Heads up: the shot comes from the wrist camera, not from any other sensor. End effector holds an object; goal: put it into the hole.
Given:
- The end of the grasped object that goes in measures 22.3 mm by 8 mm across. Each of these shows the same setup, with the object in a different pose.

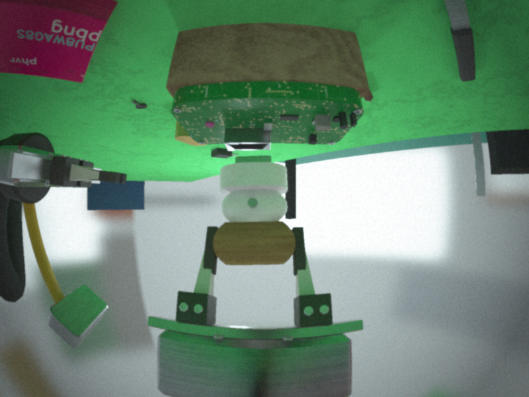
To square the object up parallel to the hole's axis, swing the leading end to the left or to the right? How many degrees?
right, 1.2 degrees
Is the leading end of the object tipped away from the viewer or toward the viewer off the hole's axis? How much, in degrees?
away, 2.7 degrees
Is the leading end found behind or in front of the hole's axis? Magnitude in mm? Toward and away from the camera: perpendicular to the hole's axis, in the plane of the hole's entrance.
in front, 1.0 mm
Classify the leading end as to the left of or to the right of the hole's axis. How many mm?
right, 3.6 mm
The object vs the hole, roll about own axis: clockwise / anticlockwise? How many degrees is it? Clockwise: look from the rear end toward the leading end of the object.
0.0 degrees

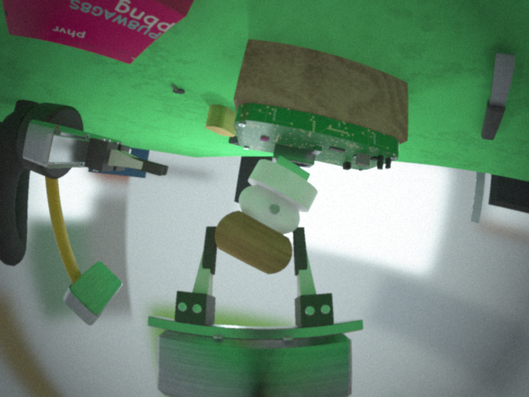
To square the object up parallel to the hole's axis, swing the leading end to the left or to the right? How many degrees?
left, 19.0 degrees
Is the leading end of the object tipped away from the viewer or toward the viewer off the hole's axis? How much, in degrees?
away, 6.4 degrees
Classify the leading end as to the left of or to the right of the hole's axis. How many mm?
right, 1.3 mm
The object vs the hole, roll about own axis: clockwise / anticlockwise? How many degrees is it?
clockwise, 4.6 degrees

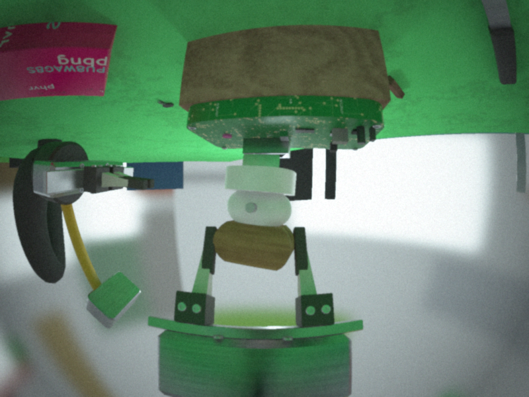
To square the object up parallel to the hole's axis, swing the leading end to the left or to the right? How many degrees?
left, 2.7 degrees
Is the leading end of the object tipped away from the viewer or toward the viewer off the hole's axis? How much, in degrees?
toward, 0.3 degrees
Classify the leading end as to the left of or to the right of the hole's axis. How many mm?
left, 2.4 mm
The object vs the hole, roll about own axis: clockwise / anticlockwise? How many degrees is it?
anticlockwise, 4.2 degrees

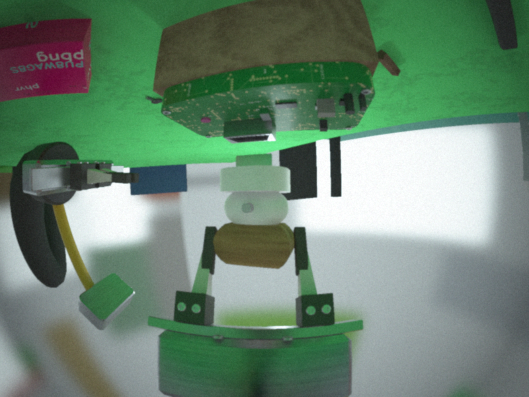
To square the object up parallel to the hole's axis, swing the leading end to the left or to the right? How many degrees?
0.0 degrees
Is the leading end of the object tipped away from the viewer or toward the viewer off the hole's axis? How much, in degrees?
0.0 degrees
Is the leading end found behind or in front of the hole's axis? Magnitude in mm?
behind, 2.5 mm
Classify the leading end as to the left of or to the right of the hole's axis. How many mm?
right, 3.3 mm
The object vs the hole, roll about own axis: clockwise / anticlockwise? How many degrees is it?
anticlockwise, 2.4 degrees
